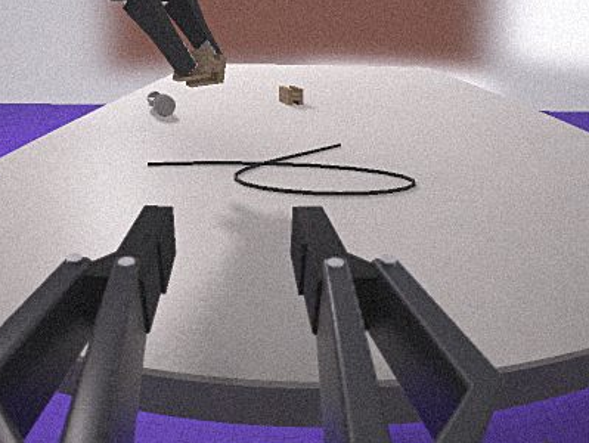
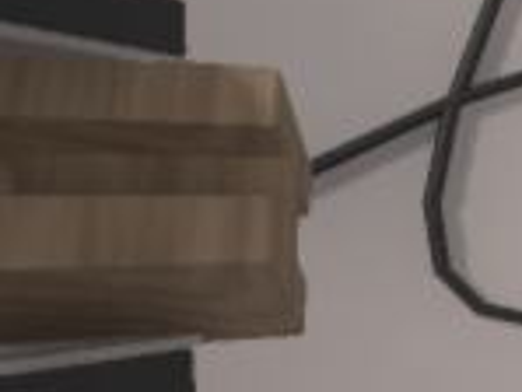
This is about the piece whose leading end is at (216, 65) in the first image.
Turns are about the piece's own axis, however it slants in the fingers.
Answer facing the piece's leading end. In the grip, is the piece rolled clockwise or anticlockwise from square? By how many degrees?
clockwise, 24°
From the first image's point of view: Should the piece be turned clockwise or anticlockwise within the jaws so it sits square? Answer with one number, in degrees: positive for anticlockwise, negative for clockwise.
24
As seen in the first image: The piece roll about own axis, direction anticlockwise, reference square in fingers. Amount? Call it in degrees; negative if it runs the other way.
-24
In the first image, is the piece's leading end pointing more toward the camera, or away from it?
toward
